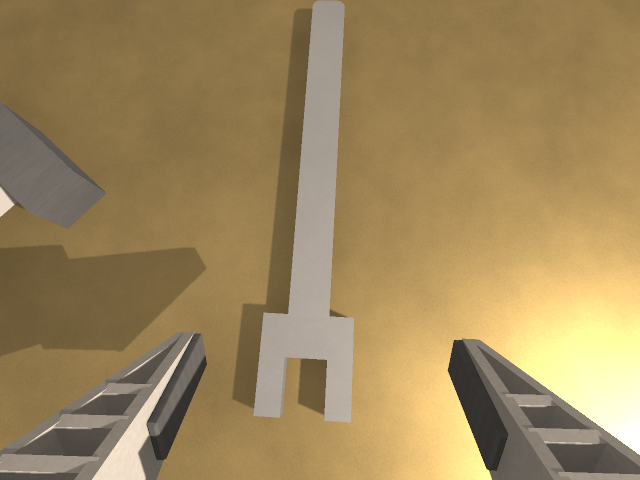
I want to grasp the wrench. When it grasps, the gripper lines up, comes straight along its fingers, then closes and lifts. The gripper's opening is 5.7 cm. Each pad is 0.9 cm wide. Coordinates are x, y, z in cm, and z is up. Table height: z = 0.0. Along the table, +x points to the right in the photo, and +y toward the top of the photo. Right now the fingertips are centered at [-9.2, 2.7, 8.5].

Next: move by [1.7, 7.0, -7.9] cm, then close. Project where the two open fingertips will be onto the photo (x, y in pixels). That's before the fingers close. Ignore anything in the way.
[303, 197] and [418, 199]

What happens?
A finger hits the wrench on the way in.

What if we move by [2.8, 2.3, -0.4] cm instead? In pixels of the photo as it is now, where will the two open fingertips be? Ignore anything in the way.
[325, 257] and [545, 261]

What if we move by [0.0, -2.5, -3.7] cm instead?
[236, 428] and [418, 434]

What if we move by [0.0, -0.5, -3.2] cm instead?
[236, 363] and [417, 368]
